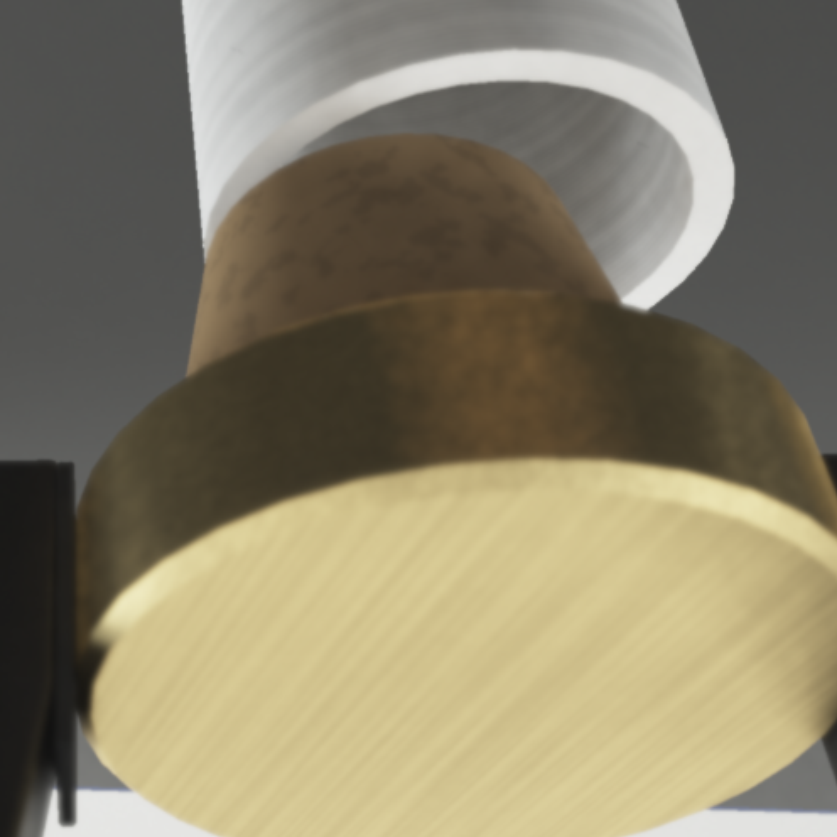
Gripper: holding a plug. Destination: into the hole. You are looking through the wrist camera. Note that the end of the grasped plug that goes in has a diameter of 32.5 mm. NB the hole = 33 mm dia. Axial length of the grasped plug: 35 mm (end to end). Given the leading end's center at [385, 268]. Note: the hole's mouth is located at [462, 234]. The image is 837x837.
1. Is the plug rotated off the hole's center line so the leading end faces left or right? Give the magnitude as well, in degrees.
left, 1°
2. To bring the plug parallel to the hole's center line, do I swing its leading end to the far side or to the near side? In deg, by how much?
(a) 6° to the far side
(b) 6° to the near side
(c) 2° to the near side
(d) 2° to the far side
b
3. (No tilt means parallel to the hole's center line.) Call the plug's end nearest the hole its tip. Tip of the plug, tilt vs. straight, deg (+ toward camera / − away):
-6°
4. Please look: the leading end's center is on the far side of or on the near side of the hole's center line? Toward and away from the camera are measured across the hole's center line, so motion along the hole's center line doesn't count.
near side
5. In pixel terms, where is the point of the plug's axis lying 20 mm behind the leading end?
[427, 494]
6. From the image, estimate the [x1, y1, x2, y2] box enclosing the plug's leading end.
[204, 134, 568, 382]
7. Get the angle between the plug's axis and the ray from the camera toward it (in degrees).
48°
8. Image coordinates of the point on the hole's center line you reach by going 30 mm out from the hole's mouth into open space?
[543, 608]
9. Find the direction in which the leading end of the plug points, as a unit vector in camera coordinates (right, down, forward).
[0.00, -0.72, 0.70]
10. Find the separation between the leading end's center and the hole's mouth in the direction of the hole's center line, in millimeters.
3.2 mm
